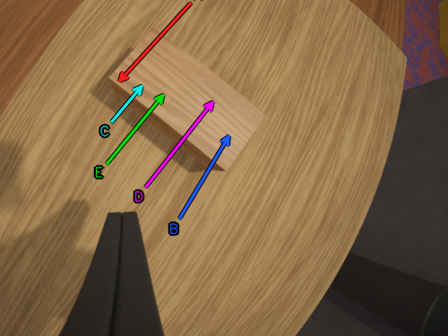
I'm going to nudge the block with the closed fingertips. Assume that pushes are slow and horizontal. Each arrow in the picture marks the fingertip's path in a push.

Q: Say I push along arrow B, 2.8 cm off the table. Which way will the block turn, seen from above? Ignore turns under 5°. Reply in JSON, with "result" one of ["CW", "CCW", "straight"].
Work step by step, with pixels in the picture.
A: The push goes from (179, 218) to (228, 136).
In the picture, it goes mostly up.
The center of mass is at (184, 103).
The push's line passes right of the center of mass.
Pushing up, right of the center of mass, turns it counterclockwise.
Answer: {"result": "CCW"}
